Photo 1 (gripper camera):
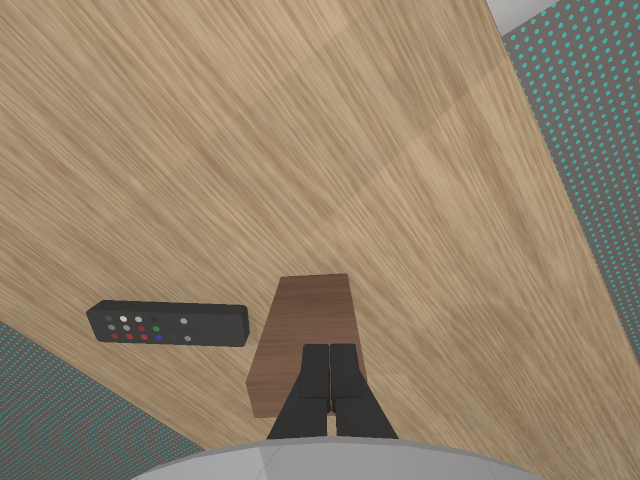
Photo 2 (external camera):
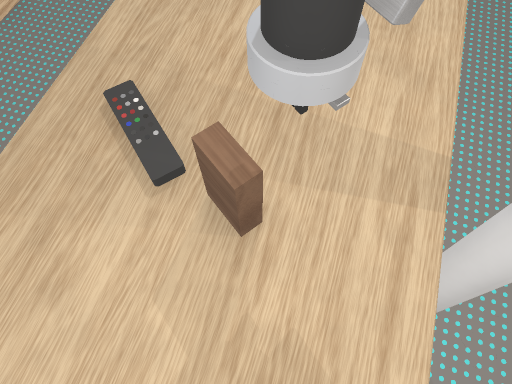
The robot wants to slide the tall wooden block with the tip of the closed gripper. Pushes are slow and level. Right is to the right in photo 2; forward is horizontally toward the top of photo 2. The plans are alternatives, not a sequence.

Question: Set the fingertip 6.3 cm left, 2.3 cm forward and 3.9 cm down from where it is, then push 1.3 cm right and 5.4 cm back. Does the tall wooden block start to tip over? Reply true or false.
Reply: true

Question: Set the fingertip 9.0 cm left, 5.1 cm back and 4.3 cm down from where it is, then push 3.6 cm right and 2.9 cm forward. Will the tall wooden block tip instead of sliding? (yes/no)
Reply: yes

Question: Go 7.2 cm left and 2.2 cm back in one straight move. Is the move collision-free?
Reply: Yes
